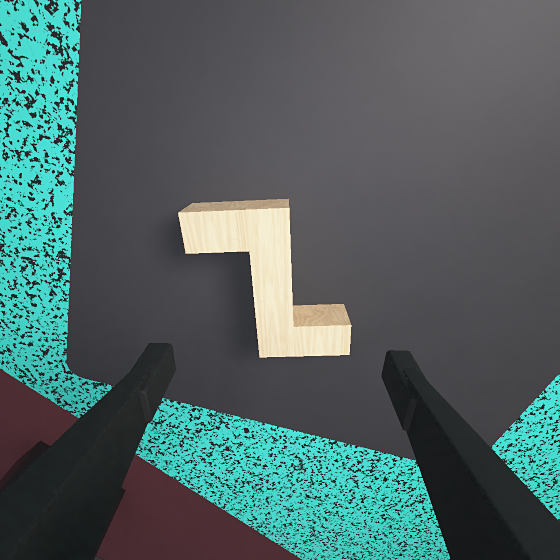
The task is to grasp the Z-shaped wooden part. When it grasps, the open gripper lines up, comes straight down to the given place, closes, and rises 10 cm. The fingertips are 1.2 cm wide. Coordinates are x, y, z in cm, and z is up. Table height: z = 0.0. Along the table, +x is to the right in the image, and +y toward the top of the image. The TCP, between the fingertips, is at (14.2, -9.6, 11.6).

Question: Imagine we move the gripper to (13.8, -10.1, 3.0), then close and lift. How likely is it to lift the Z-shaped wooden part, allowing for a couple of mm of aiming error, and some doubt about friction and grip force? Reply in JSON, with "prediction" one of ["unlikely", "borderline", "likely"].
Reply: {"prediction": "borderline"}

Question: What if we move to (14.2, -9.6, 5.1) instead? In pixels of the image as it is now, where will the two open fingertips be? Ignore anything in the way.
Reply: (209, 289) and (352, 293)

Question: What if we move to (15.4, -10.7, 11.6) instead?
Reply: (205, 378) and (407, 384)

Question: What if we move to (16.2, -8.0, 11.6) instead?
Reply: (218, 327) and (438, 334)

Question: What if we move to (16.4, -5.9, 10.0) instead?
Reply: (225, 263) and (435, 269)
